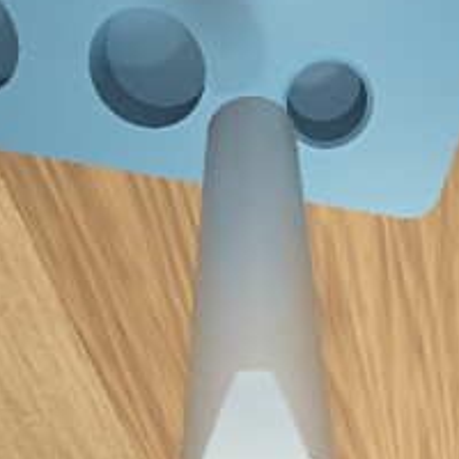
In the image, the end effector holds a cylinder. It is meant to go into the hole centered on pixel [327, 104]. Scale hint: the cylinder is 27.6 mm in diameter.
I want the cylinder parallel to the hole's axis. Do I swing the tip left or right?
Right
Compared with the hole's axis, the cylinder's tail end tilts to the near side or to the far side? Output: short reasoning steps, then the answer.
If it were straight, the cylinder would be seen about 19° from end-on
It's seen about 30° from end-on
Its tail end leans 30 - 19 = 11° to the far side, so its tip points to the near side
Final answer: Far side
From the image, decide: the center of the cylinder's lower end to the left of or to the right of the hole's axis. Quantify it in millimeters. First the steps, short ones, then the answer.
Tip at (251, 138), hole at (327, 104)
Gap along the axis ≈ 32.7 mm
Pushed straight in, it lands at (255, 106)
Its miss has a component of 72.1 px left
Scale that way ≈ 2.84 px/mm
Offset = 72.1 / 2.84 = 25.4 mm
Final answer: Left, 25.4 mm
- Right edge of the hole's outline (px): (368, 101)
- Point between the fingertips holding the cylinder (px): (255, 434)
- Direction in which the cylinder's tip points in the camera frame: [-0.04, -0.69, 0.72]
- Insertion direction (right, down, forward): [0.01, -0.56, 0.83]
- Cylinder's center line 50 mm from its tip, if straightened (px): (243, 208)
